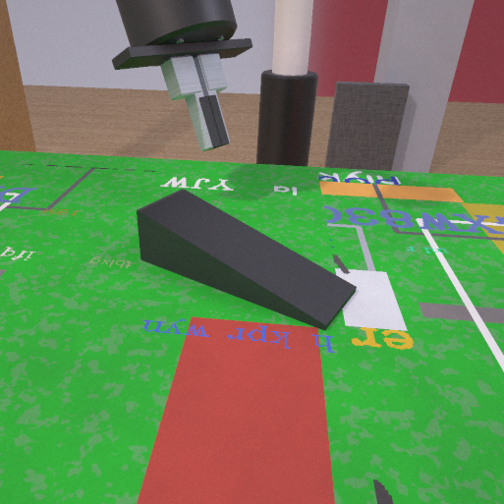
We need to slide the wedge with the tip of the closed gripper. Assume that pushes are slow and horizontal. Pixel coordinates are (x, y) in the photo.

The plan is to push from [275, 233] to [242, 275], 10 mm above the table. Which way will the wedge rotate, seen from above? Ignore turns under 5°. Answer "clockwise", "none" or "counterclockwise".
clockwise
